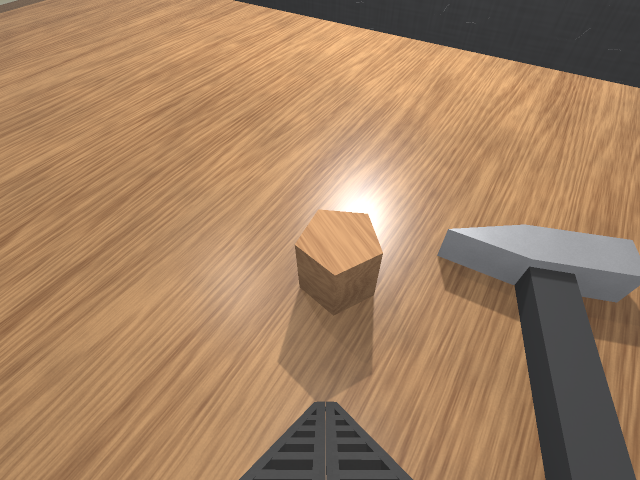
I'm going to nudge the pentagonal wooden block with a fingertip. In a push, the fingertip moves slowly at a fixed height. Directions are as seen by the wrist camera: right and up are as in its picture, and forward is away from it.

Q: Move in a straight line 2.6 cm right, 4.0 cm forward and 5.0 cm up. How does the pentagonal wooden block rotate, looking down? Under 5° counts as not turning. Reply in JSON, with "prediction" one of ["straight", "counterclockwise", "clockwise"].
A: {"prediction": "counterclockwise"}

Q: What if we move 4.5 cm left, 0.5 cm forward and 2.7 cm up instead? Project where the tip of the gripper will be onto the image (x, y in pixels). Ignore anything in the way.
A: [223, 340]

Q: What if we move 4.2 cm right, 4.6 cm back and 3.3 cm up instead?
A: [473, 370]

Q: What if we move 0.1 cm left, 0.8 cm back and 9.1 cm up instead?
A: [322, 191]

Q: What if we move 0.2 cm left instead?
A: [320, 406]
